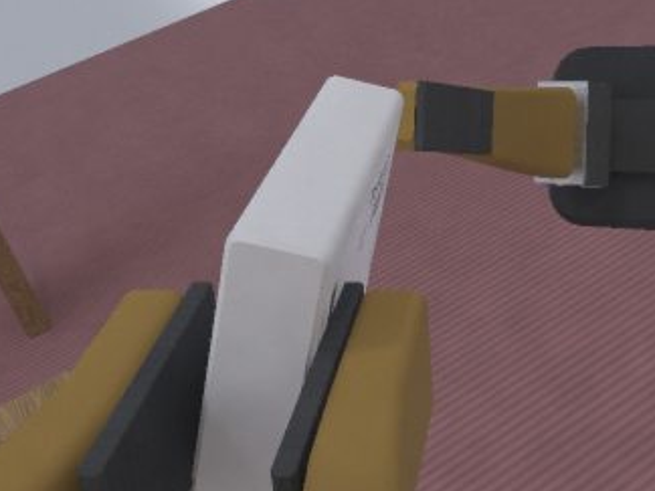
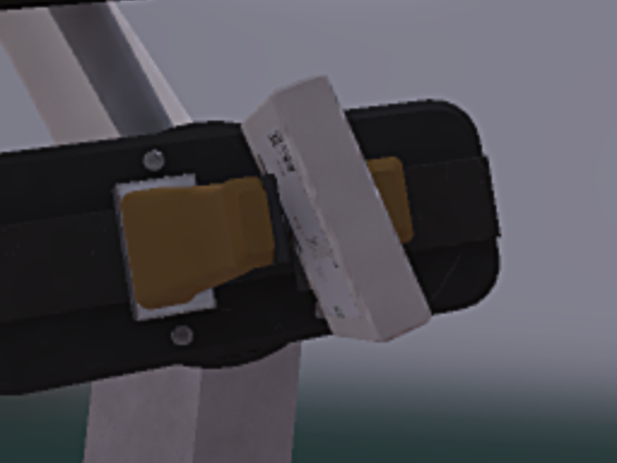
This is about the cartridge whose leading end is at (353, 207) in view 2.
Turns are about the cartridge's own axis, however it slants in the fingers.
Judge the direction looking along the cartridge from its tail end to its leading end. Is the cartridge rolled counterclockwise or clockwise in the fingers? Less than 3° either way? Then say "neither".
clockwise

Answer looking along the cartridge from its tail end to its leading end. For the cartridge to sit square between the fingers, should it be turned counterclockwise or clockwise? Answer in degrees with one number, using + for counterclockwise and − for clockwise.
+14

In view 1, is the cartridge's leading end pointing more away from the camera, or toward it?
away
